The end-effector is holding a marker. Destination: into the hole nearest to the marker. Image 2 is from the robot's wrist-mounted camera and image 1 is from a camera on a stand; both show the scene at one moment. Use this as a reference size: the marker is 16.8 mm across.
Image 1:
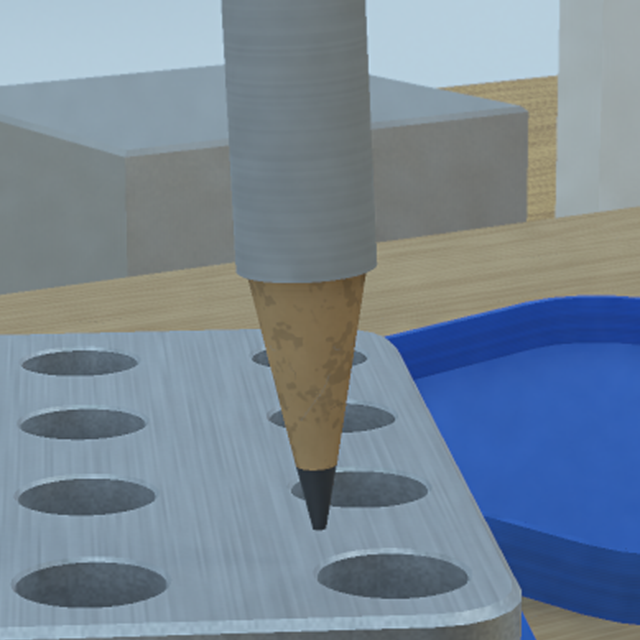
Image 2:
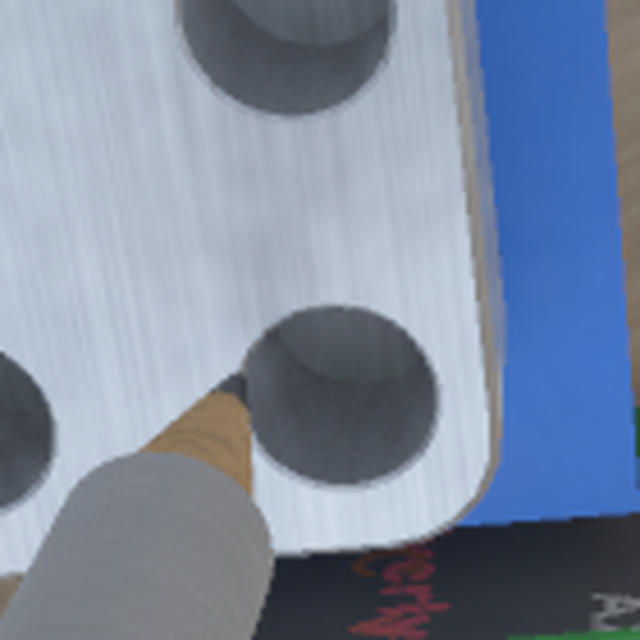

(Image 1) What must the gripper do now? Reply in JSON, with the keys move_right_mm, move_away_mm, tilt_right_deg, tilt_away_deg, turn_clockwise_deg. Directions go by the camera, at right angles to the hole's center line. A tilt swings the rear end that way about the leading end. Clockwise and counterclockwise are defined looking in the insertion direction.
{"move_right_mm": 8.8, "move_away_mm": -3.6, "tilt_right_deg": 3, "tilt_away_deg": 0, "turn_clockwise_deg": 0}
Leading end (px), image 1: (319, 528)
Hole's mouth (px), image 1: (392, 572)
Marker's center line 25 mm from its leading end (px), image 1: (309, 328)
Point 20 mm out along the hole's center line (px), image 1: (393, 412)
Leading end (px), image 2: (236, 381)
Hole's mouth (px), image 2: (338, 400)
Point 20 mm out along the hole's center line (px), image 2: (320, 495)
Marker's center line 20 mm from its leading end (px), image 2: (195, 478)
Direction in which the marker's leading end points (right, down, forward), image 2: [0.03, -0.45, 0.89]
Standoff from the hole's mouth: 4 mm
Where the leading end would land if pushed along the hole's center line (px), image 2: (242, 362)
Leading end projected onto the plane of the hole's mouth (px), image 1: (319, 562)
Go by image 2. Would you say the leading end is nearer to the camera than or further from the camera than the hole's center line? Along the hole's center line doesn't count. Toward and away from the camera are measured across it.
Nearer
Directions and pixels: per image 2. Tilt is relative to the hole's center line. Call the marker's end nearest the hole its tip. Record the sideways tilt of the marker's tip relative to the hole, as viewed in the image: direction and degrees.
Right, 2.5°
